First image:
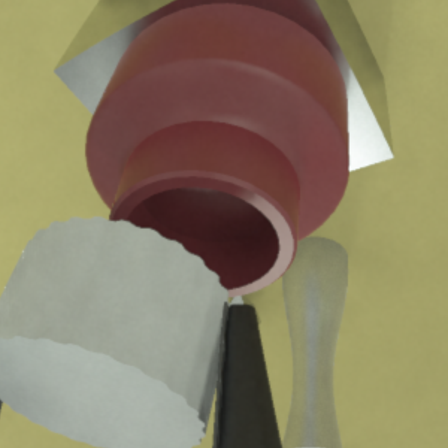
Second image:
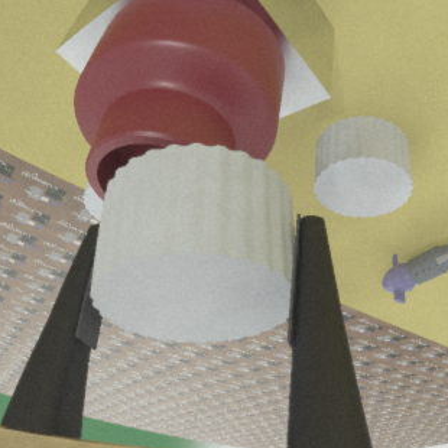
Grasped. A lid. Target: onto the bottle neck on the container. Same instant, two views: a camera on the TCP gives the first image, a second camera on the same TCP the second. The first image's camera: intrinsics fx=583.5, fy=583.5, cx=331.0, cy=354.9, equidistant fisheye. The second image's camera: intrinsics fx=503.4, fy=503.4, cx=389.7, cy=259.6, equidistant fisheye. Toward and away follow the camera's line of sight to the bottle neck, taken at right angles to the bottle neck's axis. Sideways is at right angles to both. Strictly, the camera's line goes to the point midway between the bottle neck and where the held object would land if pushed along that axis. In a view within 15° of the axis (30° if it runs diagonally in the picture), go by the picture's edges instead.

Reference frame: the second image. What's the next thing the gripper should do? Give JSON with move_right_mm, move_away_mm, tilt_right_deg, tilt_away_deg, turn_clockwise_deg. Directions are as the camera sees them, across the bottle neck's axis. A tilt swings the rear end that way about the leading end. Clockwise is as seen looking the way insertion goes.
{"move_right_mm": -12.2, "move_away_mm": 9.6, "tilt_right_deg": -6, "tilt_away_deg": 2, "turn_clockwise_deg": 0}
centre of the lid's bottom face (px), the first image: (125, 294)
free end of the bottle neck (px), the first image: (200, 244)
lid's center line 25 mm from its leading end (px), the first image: (87, 403)
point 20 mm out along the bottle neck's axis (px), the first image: (187, 326)
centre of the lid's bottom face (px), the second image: (198, 208)
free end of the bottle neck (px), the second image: (154, 185)
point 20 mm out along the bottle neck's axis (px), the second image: (138, 251)
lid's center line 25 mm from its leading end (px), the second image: (195, 304)
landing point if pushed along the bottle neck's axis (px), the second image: (205, 174)
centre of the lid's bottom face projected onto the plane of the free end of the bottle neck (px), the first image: (134, 255)
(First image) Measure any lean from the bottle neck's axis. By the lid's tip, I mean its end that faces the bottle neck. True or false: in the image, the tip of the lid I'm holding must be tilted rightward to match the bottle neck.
False
